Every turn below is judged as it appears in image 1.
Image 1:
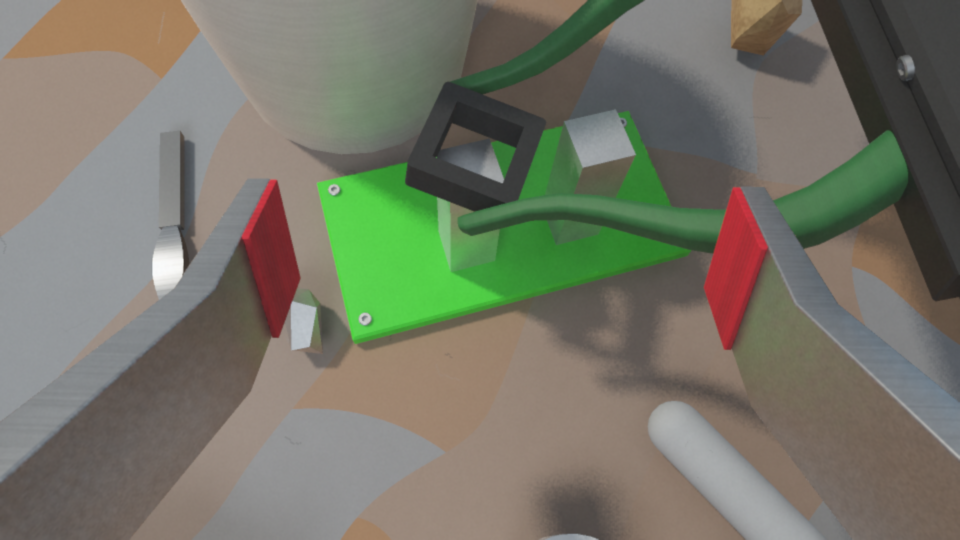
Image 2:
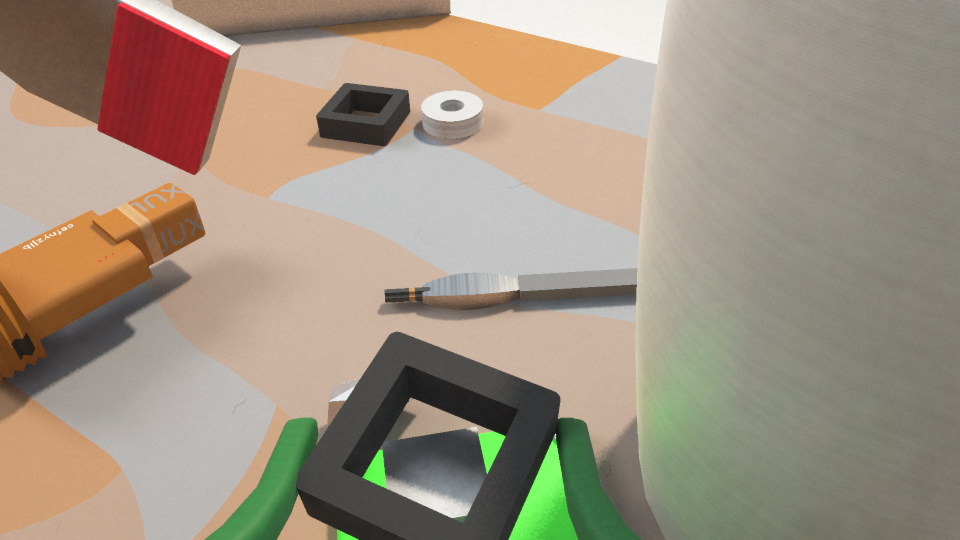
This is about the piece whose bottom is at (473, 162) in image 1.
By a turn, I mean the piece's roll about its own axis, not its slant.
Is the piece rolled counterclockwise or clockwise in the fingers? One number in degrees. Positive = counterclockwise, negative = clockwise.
-25

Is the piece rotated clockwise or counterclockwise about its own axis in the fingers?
clockwise
